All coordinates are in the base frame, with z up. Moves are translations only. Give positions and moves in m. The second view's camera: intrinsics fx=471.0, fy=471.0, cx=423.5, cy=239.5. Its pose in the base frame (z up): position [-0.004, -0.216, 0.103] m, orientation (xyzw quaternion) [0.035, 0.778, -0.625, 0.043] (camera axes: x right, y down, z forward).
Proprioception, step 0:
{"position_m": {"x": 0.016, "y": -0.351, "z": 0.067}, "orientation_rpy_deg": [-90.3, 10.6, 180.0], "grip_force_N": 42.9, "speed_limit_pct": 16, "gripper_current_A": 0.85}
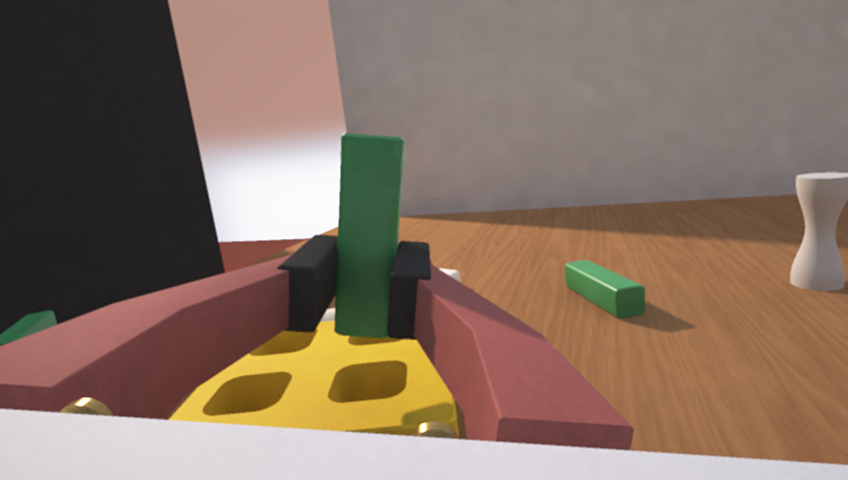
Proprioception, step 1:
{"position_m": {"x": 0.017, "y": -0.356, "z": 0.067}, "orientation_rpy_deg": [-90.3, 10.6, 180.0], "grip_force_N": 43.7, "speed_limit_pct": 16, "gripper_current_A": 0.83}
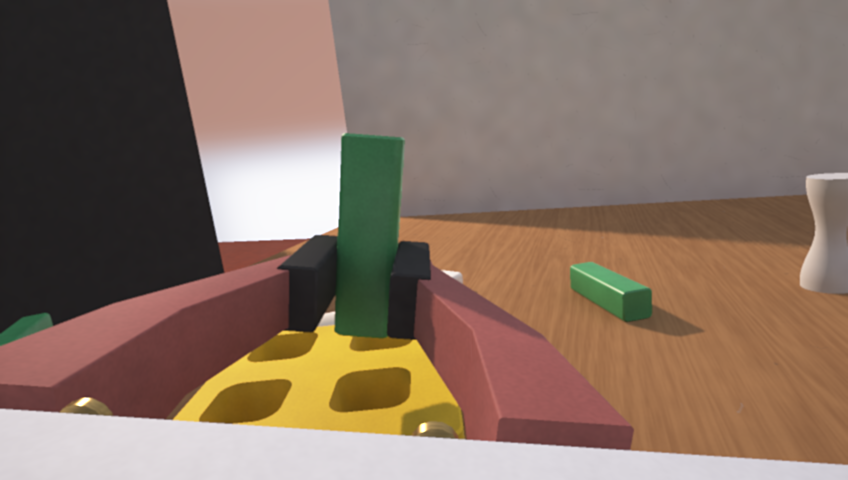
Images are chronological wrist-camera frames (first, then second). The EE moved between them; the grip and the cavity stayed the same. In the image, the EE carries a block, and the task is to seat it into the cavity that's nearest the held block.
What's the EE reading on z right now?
0.067 m
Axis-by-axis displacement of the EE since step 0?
{"x": 0.001, "y": -0.005, "z": 0.000}
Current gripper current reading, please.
0.83 A
